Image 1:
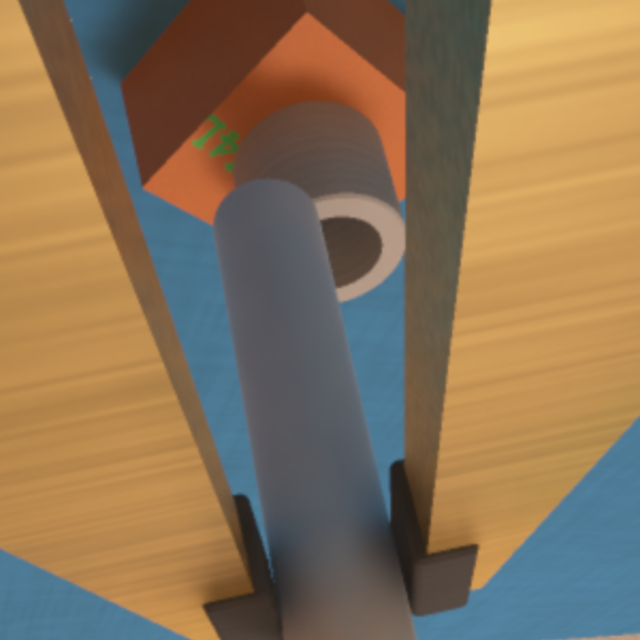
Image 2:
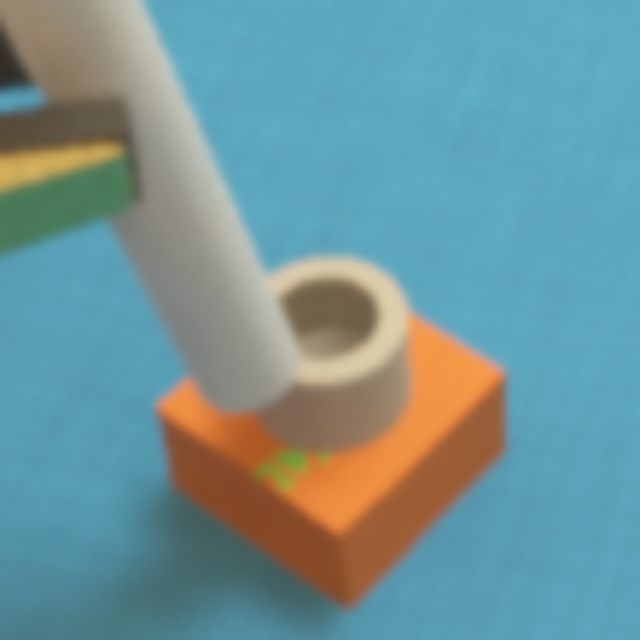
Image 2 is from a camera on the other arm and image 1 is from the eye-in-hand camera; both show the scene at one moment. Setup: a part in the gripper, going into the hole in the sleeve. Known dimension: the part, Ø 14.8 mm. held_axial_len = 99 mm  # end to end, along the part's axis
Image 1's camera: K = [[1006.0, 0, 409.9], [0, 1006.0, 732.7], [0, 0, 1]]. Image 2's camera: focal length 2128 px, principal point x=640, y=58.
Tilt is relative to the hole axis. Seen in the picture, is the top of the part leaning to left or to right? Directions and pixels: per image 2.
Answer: left
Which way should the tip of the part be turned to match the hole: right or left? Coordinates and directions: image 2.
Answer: Left
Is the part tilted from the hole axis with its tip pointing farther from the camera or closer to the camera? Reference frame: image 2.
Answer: farther
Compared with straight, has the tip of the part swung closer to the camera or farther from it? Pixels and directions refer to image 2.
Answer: farther
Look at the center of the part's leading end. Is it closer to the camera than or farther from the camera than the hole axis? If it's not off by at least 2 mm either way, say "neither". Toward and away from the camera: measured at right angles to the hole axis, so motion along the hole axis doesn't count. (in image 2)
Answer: closer
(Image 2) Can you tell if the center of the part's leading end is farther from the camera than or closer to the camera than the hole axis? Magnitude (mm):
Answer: closer, 9 mm
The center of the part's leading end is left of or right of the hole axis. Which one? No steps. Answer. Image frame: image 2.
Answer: left
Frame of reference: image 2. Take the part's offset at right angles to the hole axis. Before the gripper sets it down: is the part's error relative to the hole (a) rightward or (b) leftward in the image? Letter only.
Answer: b
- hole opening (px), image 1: x=331, y=255
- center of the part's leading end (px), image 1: x=266, y=227
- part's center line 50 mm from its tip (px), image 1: x=326, y=522
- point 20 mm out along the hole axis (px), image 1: x=361, y=370
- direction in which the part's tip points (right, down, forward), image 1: [-0.20, -0.90, 0.39]
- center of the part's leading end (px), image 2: x=246, y=367
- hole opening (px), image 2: x=324, y=317
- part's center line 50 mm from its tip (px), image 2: x=131, y=132
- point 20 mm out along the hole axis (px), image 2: x=313, y=221
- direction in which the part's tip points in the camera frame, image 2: [0.14, 0.67, 0.72]
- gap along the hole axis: 3 mm
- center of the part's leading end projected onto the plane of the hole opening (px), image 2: x=248, y=379
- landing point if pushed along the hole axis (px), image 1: x=263, y=211
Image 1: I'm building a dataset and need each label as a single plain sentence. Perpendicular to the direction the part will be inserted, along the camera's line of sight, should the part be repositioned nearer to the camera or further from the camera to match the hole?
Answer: It should be repositioned further from the camera.
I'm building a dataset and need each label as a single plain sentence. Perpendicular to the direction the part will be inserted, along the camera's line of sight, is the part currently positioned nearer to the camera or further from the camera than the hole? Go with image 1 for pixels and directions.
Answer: It is positioned nearer to the camera.
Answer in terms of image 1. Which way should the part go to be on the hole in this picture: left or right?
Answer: right
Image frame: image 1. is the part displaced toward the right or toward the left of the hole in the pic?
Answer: toward the left
